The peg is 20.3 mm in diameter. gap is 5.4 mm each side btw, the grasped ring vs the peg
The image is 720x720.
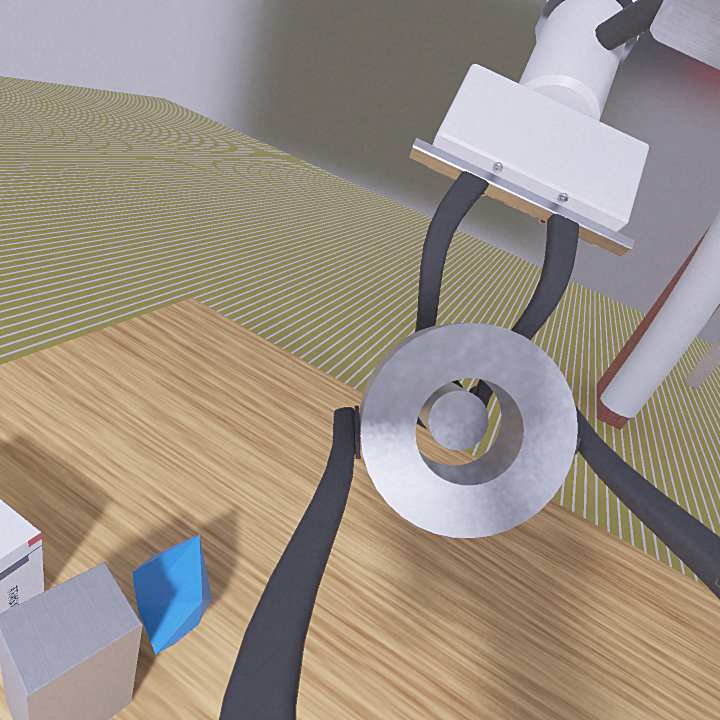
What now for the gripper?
It's lined up and straight, so push it straight on.
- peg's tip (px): (458, 420)
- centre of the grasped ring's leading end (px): (454, 418)
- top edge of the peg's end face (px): (459, 390)
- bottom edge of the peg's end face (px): (458, 450)
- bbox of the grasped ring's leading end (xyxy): [359, 323, 548, 511]
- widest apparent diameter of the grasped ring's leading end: 190 px
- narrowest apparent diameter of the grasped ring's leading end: 185 px
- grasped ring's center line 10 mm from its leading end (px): (461, 425)
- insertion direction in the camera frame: [-0.02, -0.07, 1.00]
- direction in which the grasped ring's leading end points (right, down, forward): [-0.02, -0.07, 1.00]
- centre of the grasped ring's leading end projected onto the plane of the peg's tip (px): (452, 416)
